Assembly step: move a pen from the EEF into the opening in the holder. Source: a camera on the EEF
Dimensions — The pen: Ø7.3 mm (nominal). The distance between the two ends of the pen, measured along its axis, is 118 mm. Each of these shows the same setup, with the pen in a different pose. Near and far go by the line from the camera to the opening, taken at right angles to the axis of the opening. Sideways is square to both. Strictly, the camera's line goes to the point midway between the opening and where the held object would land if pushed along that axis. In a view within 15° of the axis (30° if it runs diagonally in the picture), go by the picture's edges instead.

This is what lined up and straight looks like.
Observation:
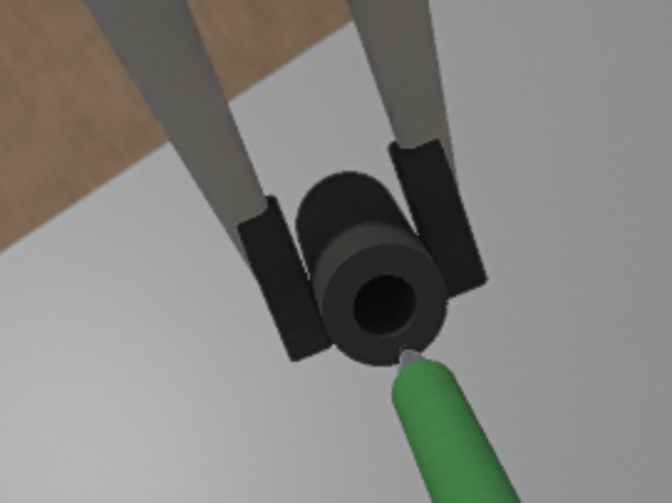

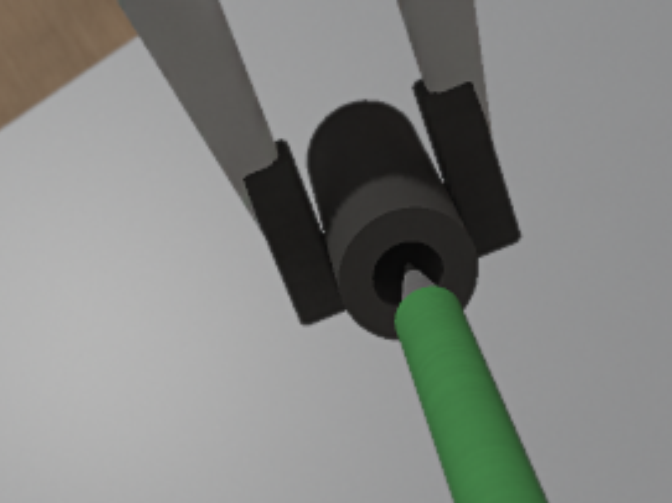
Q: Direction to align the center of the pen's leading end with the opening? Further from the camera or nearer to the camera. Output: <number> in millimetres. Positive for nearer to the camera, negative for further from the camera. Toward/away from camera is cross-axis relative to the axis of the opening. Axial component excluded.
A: -1
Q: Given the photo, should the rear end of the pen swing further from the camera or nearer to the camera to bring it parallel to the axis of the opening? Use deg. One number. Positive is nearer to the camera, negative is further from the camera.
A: 0
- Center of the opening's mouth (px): (408, 275)

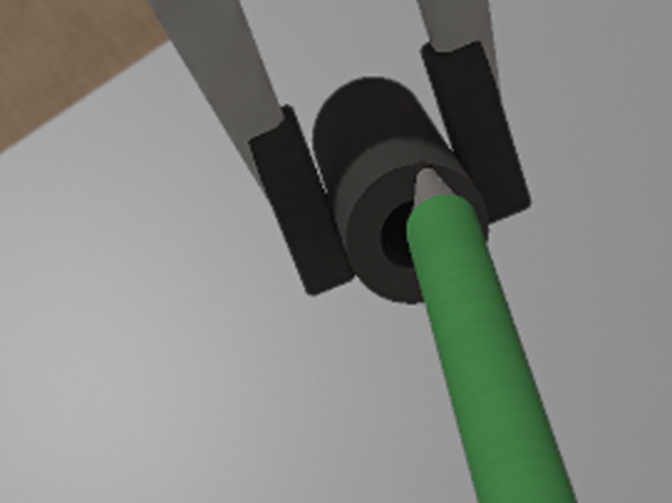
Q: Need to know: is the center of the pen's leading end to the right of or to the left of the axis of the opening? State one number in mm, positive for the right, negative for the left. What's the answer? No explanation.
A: 4
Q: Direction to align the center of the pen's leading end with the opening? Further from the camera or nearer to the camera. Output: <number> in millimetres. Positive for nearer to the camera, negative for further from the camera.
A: -7
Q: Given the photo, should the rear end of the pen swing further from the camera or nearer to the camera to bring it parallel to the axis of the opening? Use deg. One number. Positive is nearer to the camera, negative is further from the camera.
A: 8
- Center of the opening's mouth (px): (417, 235)

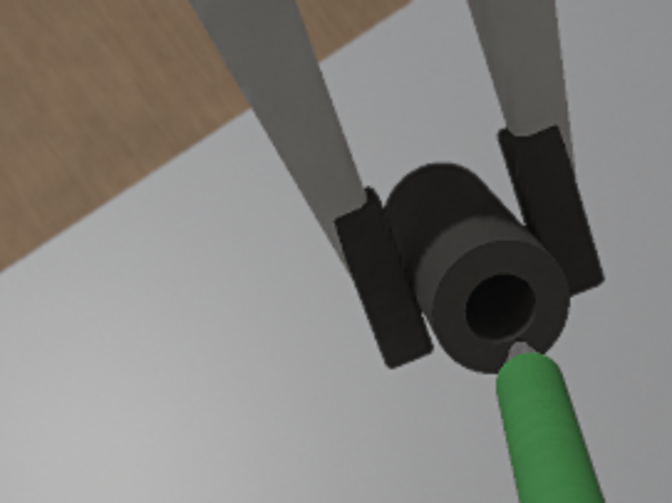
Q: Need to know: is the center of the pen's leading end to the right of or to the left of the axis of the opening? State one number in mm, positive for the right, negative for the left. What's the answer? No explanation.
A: 2
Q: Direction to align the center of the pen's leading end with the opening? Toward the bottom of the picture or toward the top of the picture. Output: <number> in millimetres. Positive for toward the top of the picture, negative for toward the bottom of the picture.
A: 3
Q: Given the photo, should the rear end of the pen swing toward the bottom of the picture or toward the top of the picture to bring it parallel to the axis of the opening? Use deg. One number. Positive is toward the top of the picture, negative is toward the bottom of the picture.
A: 1
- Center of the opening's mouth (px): (500, 308)

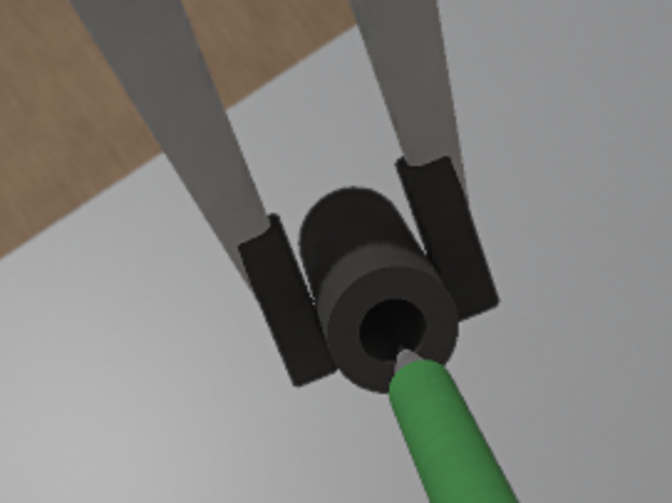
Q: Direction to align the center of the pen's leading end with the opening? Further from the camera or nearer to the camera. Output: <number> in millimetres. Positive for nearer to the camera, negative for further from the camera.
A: 0
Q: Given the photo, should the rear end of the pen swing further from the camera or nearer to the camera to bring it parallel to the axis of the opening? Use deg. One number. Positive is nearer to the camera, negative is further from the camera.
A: 0
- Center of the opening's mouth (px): (393, 331)
